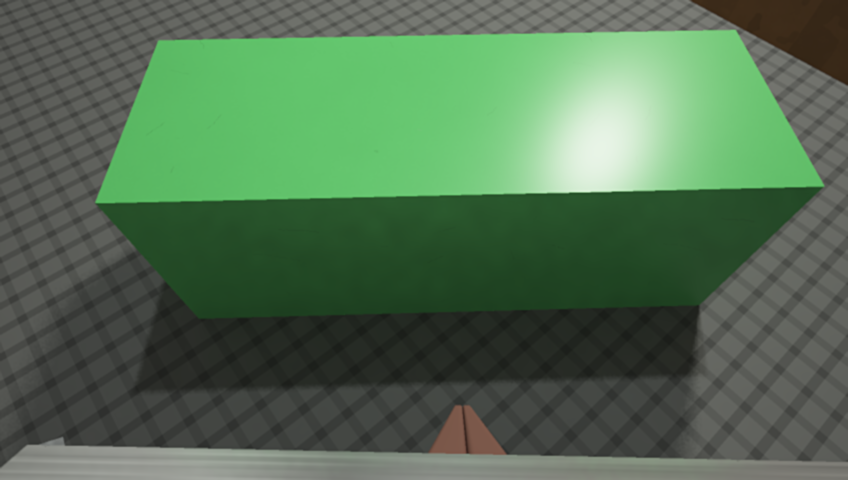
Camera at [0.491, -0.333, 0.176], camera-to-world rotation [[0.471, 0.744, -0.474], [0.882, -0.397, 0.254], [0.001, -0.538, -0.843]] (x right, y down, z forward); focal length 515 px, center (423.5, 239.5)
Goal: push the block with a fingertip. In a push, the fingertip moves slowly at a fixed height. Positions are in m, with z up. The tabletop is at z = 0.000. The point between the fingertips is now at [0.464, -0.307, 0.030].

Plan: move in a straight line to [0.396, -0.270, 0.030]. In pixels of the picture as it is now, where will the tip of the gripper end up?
[452, 190]

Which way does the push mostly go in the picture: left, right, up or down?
up

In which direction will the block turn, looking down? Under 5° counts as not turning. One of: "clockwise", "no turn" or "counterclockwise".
no turn

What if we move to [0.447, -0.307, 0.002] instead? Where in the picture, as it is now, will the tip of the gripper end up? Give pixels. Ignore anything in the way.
[431, 387]

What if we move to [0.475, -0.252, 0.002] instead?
[611, 384]

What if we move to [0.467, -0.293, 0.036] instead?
[511, 390]

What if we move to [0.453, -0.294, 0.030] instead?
[481, 357]
